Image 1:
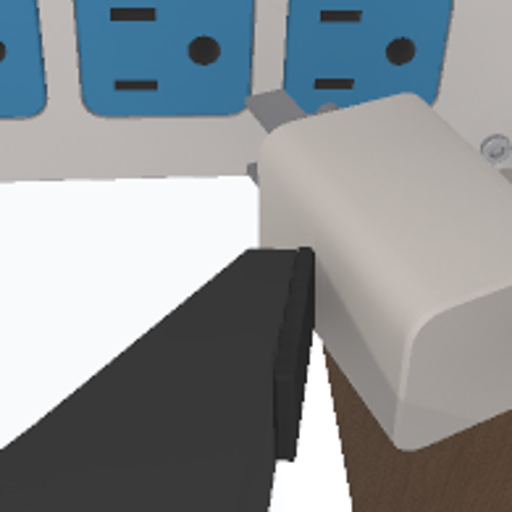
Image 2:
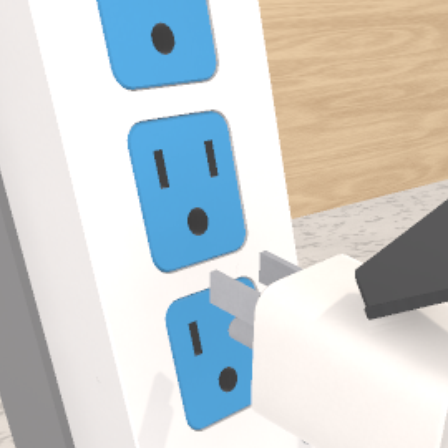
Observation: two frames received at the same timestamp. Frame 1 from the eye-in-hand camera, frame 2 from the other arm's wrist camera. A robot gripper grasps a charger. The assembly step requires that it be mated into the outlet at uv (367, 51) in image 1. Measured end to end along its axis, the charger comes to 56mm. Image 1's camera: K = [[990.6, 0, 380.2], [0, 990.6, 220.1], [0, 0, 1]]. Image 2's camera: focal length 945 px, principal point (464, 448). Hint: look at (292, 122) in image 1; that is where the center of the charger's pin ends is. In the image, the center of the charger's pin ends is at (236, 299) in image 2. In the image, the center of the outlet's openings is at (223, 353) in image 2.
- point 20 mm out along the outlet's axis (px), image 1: (392, 113)
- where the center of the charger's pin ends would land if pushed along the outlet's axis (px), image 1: (282, 81)
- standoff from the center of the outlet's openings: 13.0 mm
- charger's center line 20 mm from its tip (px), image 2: (315, 341)
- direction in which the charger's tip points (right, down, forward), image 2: [-0.82, -0.45, 0.36]
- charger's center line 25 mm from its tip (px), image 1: (369, 212)

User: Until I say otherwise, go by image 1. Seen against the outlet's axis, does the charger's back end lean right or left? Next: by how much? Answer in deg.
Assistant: 17° right

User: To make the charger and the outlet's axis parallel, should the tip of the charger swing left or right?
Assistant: right

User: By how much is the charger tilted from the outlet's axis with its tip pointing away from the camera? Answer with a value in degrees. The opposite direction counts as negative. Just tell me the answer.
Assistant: -7

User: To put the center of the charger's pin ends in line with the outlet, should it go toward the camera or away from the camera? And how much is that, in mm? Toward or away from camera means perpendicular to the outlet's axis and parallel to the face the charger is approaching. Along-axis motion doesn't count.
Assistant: 0.4 mm toward
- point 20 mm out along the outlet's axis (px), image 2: (295, 364)
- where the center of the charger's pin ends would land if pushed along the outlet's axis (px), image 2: (189, 294)
